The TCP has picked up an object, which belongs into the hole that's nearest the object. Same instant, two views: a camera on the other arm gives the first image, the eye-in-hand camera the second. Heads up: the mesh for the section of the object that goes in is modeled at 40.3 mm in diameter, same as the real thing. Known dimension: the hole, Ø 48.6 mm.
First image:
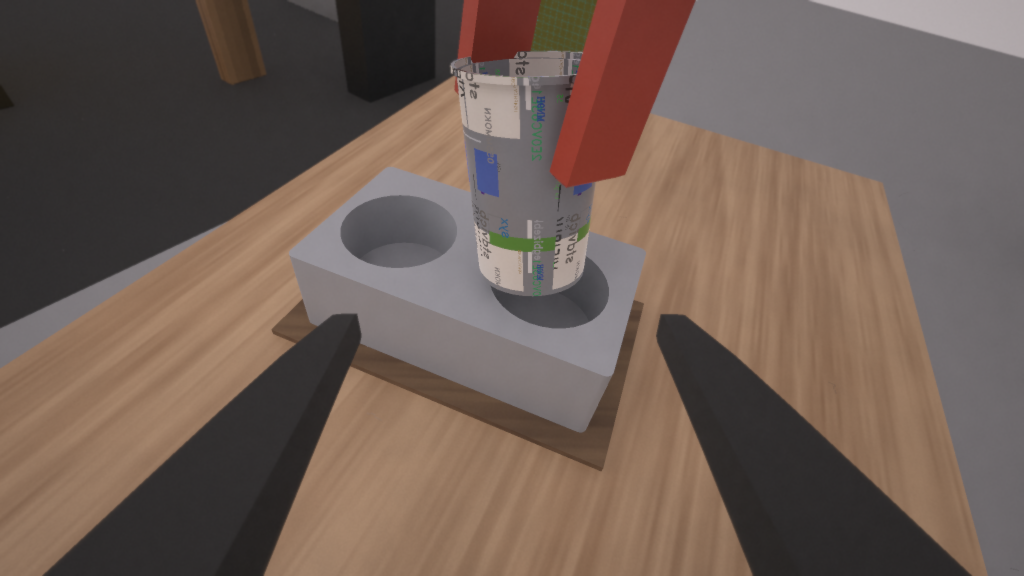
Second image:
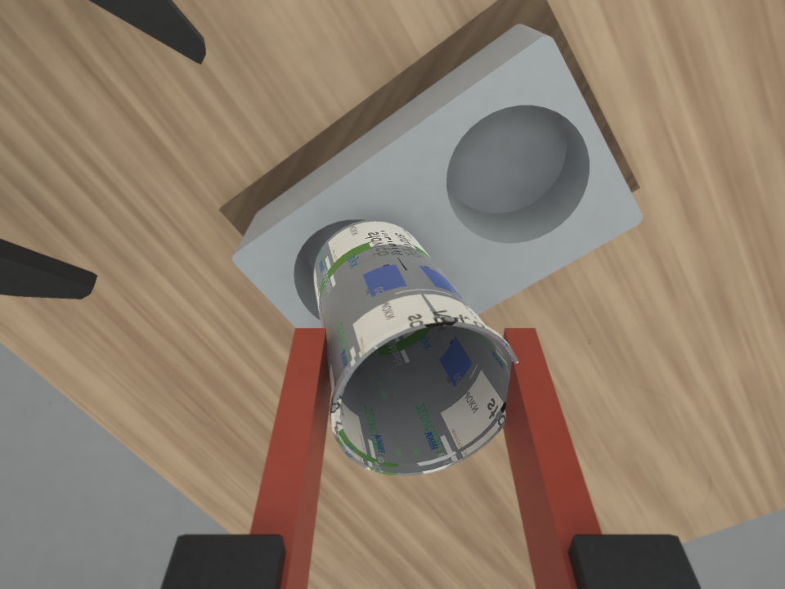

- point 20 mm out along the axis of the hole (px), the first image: (558, 243)
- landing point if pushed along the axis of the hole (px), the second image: (370, 262)

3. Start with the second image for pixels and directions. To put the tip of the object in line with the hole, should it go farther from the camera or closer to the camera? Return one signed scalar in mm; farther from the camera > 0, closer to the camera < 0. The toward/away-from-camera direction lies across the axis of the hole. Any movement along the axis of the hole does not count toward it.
7.6

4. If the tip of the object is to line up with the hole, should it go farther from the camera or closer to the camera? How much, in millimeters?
farther, 7.6 mm
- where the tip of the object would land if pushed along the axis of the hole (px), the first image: (528, 279)
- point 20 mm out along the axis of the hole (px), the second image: (355, 307)
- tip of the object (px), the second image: (369, 271)
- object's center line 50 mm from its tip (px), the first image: (532, 136)
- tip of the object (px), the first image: (531, 266)
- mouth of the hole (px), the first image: (549, 281)
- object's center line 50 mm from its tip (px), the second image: (406, 353)
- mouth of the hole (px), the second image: (358, 279)

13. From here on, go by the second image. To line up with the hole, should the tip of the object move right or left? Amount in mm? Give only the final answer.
left, 3.8 mm

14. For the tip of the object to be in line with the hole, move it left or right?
left
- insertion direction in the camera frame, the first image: [-0.12, 0.69, 0.71]
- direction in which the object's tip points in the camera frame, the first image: [0.01, 0.83, 0.56]
